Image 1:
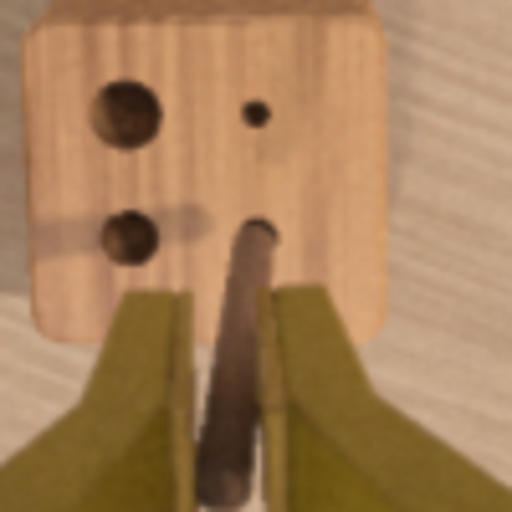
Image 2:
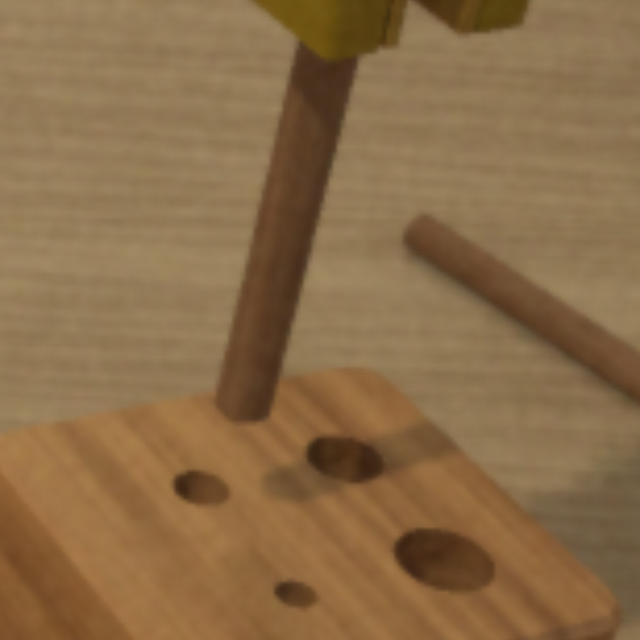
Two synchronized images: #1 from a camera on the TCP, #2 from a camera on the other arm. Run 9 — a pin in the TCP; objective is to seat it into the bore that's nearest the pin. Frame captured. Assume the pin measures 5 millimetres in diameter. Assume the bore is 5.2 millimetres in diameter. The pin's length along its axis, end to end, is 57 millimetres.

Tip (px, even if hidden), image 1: (254, 243)
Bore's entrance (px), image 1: (257, 238)
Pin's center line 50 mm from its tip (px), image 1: (227, 447)
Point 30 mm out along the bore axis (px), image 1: (253, 330)
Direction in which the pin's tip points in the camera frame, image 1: [0.08, -0.22, 0.97]
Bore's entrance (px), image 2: (201, 488)
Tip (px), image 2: (240, 412)
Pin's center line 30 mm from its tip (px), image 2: (315, 102)
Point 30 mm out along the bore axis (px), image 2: (265, 200)
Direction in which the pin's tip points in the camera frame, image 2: [-0.12, 0.85, 0.52]
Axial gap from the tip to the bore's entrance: 10 mm
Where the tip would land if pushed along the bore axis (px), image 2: (219, 506)
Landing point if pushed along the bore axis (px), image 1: (255, 216)

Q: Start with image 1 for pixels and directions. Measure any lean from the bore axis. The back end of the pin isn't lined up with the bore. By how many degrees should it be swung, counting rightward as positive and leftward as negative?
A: +1.6°

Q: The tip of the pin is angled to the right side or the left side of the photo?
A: It is angled to the right side.

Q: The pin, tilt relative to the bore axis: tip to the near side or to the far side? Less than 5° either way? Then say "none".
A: none

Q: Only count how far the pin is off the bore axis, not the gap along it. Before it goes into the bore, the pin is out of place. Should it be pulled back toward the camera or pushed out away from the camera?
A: Pushed out

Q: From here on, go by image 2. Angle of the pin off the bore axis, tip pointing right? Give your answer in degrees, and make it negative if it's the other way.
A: -0.5
